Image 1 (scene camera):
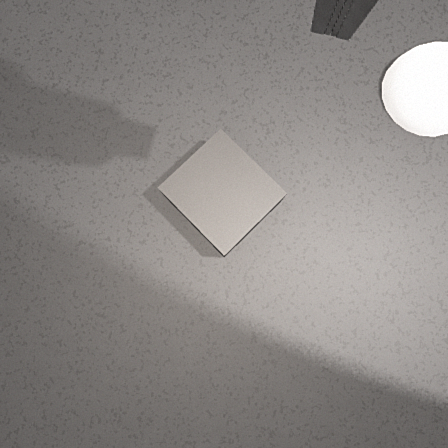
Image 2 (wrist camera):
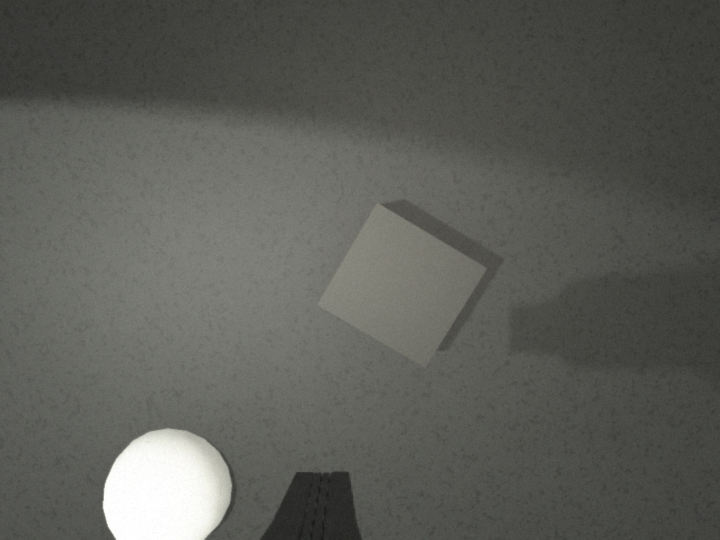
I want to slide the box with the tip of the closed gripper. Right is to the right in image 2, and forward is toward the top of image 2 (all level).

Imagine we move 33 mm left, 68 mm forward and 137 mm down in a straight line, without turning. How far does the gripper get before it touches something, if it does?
All the way
